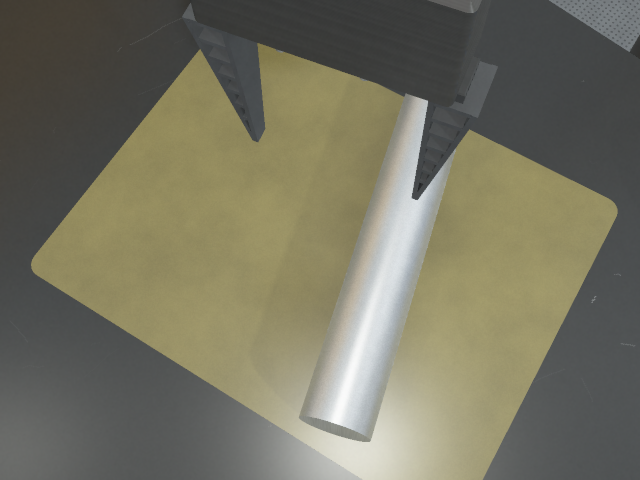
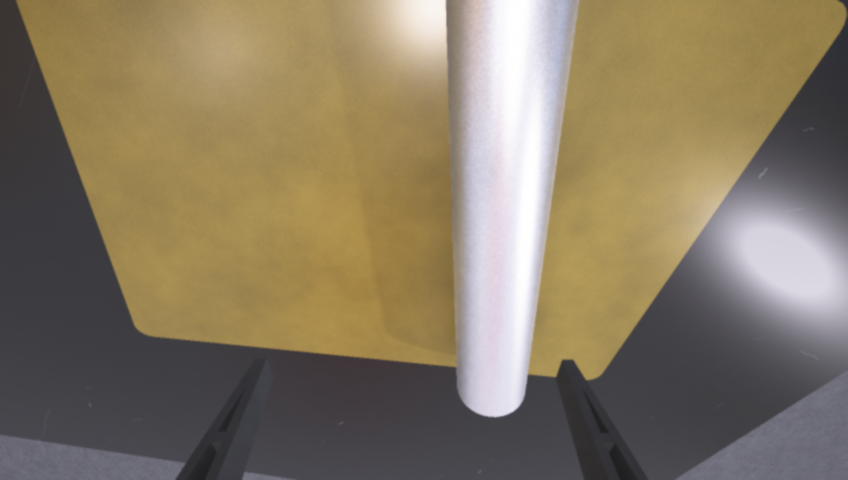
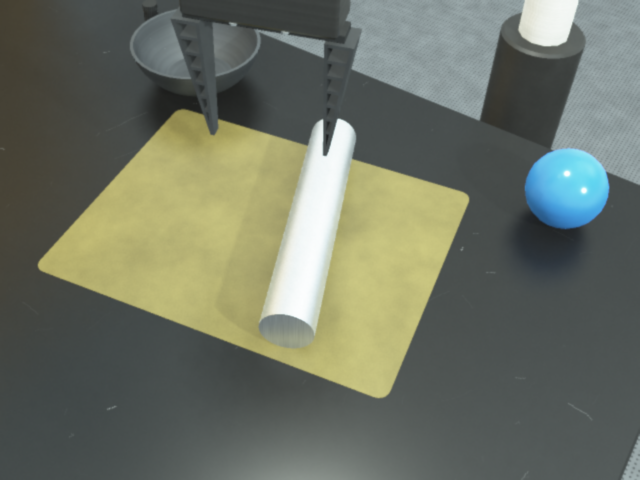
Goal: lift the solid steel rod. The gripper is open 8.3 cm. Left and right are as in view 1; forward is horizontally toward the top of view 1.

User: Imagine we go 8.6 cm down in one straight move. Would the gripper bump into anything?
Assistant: Yes.
